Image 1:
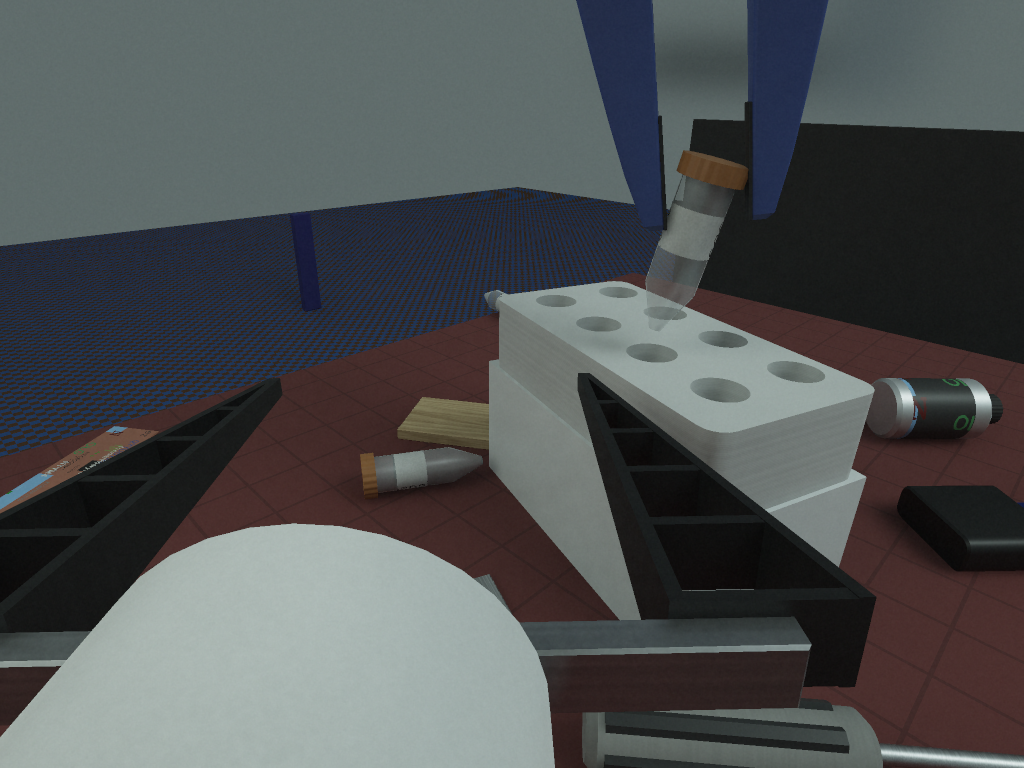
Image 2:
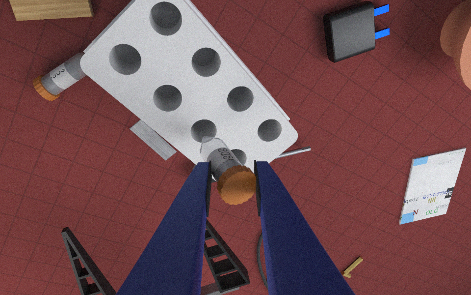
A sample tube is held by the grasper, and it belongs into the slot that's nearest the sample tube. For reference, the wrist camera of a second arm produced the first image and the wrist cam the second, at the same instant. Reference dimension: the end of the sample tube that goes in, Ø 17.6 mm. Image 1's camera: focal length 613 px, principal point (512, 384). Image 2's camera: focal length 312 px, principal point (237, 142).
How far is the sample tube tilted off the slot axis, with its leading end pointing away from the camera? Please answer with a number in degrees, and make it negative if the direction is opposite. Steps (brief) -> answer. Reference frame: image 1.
If it were straight, the sample tube would be seen about 71° from end-on
It's seen about 71° from end-on
Its back end leans 71 - 71 = 0°
Answer: 0
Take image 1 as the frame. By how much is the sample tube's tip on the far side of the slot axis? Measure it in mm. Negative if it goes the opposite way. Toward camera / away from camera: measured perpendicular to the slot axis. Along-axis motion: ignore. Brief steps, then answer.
Image 1: leading end at (654, 328), slot at (651, 352)
Image 2: leading end at (205, 138), slot at (203, 131)
Let g be the gap along the axis, d the offset away from image 1's camera, and s the offset to the right in image 1
s ≈ 0.0 mm
In image 1 it looks 8.8 mm out along the axis: 0.93 g + 0.36 d = 8.8
In image 2 it looks 5.3 mm out along the axis: 0.46 g - 0.88 d + 0.13 s = 5.3
Solving: g = 9.8 mm, d = -0.9 mm
Answer: -0.9
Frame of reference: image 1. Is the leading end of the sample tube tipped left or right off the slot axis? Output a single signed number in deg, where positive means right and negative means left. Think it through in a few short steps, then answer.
Leading end at (654, 328)
50 mm back along its center line: (705, 189)
If it were straight, that would be at (672, 184)
The difference has a component of 34.2 px right
At about 3.18 px/mm, that's 34.2 / 3.18 = 10.8 mm
Its back end leans asin(10.8 / 50) = 12° that way, so its leading end points left
Answer: -12
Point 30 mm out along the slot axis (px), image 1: (661, 272)
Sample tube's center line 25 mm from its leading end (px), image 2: (217, 156)
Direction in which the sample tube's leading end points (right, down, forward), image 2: [-0.40, -0.46, 0.80]
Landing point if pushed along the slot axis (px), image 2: (203, 132)
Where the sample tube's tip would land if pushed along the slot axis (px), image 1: (651, 353)
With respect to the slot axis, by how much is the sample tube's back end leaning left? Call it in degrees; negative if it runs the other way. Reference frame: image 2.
-12
